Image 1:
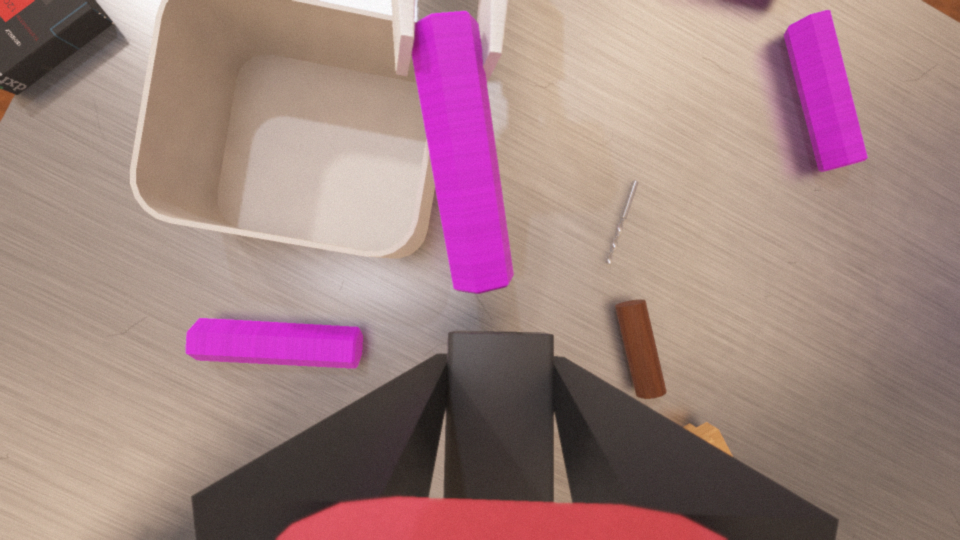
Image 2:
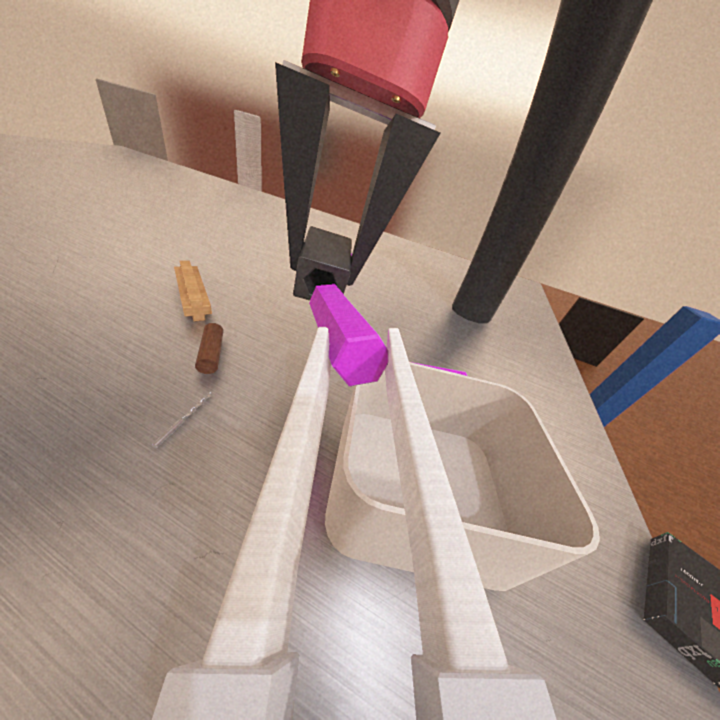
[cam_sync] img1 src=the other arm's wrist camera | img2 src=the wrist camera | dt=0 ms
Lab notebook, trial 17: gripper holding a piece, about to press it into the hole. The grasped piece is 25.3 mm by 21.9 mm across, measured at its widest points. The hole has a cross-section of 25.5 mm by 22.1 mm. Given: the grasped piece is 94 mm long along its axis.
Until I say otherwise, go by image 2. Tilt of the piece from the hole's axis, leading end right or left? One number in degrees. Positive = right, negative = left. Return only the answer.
-10
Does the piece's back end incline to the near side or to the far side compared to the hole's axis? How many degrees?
near side, 22°
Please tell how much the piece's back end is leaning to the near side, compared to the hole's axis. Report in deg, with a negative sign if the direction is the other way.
22
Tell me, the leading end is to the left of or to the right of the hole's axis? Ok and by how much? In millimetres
right, 6.4 mm
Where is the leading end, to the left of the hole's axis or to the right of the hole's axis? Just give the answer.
right
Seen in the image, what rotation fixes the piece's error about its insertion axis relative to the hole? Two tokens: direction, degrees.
clockwise 17
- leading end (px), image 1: (484, 284)
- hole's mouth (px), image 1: (500, 332)
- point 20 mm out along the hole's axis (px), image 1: (500, 281)
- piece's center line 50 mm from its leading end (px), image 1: (464, 155)
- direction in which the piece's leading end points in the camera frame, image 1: [0.15, 0.95, 0.25]
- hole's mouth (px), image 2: (320, 284)
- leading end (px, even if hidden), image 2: (326, 300)
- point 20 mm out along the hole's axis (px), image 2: (317, 299)
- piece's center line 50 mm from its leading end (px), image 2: (341, 324)
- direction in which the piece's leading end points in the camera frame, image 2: [-0.25, -0.44, 0.86]
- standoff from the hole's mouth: 18.5 mm
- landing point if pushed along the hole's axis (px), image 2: (328, 286)
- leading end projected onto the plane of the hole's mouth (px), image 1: (483, 331)
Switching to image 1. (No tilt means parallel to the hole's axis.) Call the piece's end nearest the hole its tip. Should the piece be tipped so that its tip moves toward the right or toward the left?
Its tip should move toward the left.
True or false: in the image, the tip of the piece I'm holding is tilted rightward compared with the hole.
True
